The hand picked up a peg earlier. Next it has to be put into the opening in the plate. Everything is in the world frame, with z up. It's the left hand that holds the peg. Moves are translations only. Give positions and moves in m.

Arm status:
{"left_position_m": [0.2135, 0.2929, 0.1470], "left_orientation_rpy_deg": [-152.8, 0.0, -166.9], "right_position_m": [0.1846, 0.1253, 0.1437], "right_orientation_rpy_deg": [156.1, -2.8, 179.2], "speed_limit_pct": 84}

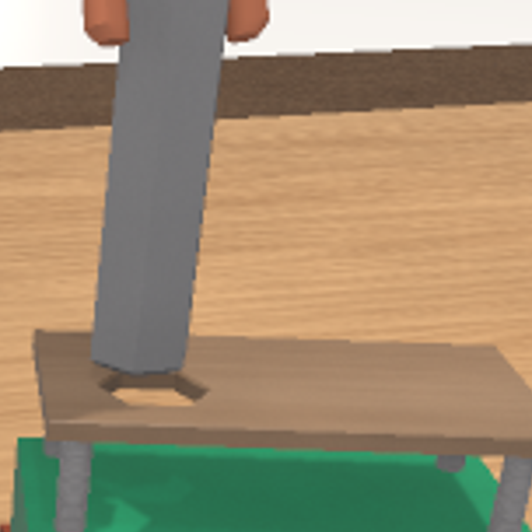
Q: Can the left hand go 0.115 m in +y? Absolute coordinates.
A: [0.2135, 0.4079, 0.1470]
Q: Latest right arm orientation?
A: [156.1, -2.8, 179.2]
